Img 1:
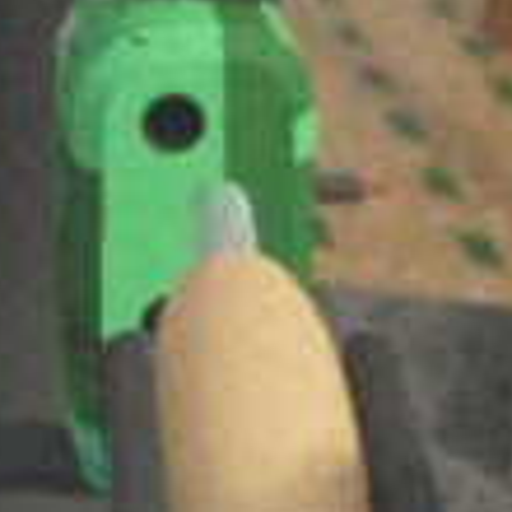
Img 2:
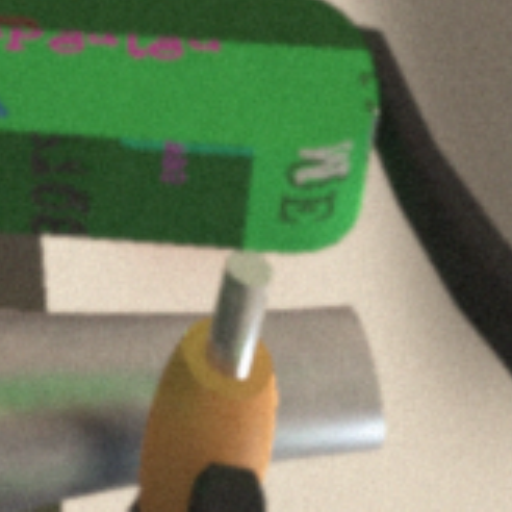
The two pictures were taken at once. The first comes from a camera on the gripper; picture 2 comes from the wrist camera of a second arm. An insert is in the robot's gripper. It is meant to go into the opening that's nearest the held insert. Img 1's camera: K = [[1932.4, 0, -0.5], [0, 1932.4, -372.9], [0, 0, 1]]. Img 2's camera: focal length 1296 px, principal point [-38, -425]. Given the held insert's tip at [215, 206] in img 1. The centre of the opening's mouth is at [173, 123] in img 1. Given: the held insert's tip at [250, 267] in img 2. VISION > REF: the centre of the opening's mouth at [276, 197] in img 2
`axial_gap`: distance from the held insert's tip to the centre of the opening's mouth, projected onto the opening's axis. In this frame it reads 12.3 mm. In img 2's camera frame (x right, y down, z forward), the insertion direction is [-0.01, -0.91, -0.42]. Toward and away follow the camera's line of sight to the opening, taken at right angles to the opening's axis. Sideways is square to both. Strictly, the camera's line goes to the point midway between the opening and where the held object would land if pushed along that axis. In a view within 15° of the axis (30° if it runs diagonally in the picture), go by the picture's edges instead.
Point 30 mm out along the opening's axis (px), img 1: [245, 305]
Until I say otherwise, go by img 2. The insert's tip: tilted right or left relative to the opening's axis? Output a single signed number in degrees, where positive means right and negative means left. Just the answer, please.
+5
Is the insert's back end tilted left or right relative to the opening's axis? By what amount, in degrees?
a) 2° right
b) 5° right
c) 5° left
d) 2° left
c
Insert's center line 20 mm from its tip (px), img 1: [243, 371]
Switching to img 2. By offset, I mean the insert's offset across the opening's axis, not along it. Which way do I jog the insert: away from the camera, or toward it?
toward
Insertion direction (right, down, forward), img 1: [-0.08, -0.18, 0.98]
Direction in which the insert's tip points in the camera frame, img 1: [0.01, -0.30, 0.96]
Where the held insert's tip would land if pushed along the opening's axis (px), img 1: [188, 139]
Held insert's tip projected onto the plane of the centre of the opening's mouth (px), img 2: [259, 185]
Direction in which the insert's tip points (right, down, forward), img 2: [0.11, -0.93, -0.34]
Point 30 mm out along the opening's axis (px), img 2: [252, 388]
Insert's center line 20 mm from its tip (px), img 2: [216, 402]
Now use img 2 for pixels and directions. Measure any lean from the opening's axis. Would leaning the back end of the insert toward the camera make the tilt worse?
Yes
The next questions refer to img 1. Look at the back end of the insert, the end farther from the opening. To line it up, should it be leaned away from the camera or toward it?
Toward it
